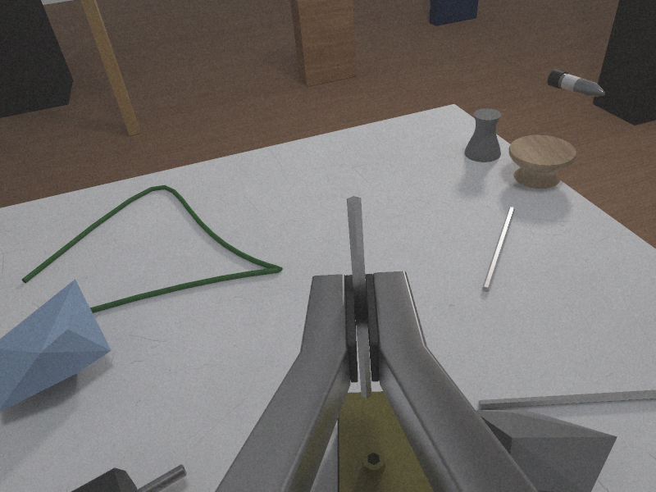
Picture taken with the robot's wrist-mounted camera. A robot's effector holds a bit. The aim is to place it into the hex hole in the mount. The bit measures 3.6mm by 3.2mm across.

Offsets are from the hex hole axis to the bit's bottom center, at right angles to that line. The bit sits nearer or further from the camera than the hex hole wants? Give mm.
Further, 11 mm.

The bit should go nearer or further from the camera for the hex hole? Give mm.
Nearer, 11 mm.

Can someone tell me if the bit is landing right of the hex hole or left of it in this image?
It's landing left of it.

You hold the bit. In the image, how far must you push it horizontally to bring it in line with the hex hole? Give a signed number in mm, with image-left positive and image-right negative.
-1 mm

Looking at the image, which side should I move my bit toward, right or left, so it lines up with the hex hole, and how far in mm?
Right, 1 mm
